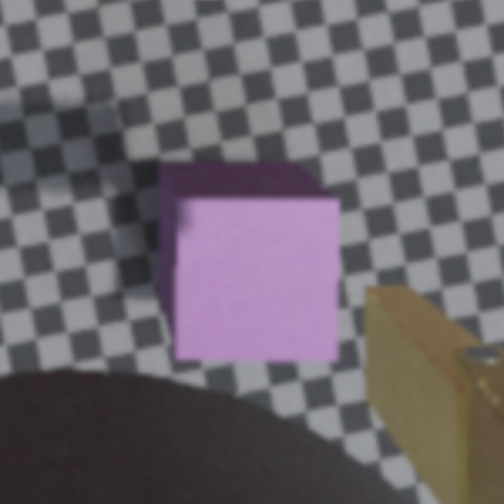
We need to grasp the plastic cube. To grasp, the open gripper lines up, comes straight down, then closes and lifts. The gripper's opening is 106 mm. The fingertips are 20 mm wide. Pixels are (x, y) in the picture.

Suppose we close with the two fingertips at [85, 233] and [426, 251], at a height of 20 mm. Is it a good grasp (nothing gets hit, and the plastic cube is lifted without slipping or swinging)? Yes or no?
Yes
